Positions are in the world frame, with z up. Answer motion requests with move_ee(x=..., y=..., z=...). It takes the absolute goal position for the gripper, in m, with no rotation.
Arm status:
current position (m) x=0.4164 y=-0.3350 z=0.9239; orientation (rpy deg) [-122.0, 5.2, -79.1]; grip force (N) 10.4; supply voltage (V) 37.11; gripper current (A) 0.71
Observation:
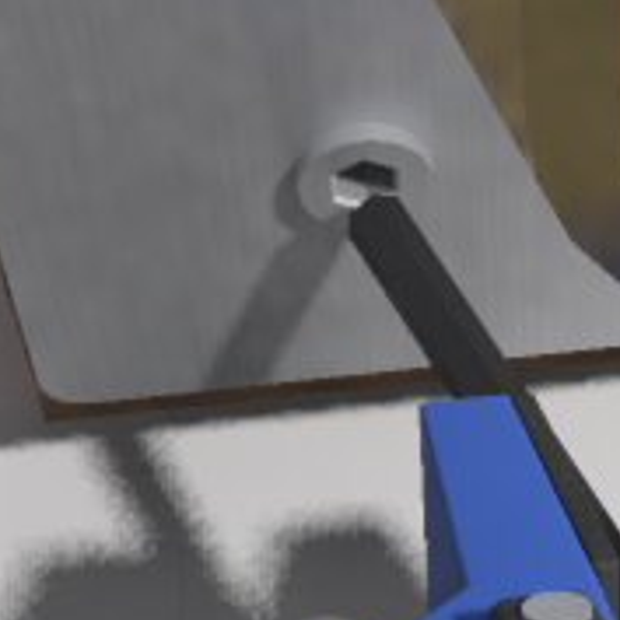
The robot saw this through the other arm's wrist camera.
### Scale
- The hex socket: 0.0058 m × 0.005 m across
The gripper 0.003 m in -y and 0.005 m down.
move_ee(x=0.4164, y=-0.3380, z=0.9189)
